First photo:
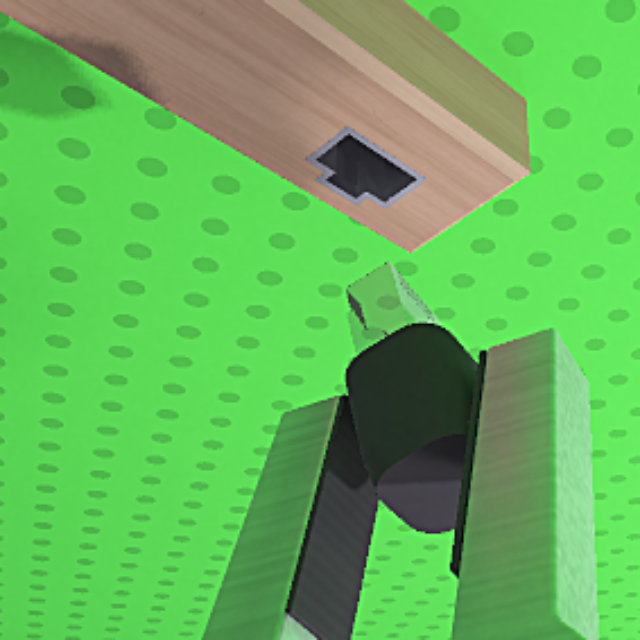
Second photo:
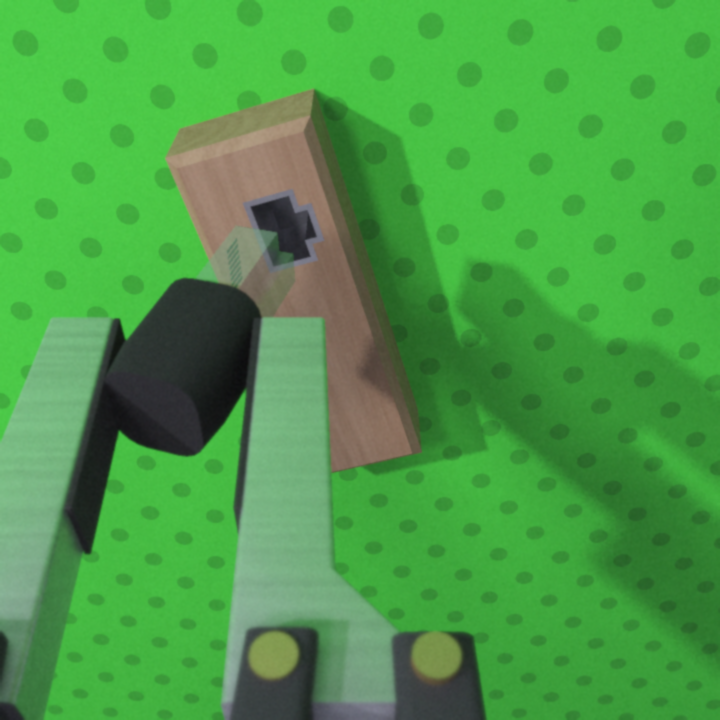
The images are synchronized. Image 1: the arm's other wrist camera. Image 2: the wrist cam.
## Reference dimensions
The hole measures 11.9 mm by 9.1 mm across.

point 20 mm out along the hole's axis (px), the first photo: (362, 286)
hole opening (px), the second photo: (281, 232)

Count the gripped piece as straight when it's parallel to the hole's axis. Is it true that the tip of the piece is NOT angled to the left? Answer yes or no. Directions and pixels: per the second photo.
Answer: yes

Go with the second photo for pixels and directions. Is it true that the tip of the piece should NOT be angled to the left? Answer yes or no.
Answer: no

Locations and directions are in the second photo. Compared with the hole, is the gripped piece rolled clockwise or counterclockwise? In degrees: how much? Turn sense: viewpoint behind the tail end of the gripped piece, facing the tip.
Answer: 17° clockwise

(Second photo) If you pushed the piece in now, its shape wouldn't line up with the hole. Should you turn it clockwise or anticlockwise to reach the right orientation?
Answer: Turn it anticlockwise.
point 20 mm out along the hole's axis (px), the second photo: (271, 287)
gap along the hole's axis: 20.0 mm
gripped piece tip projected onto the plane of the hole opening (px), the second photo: (271, 206)
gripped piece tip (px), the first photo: (392, 302)

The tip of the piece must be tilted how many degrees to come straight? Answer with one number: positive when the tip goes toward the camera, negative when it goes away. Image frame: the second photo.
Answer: -13°

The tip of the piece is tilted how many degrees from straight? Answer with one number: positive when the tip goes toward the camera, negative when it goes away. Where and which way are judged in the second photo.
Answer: +13°

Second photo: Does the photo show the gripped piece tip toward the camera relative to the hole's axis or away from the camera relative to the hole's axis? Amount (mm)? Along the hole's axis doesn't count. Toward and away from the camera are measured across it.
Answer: 4.3 mm toward
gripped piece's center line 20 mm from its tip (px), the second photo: (202, 344)
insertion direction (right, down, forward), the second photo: [0.00, -0.54, 0.84]
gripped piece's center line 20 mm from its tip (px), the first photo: (421, 401)
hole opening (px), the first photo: (367, 169)
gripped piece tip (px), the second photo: (260, 260)
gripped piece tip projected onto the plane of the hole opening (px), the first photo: (395, 187)
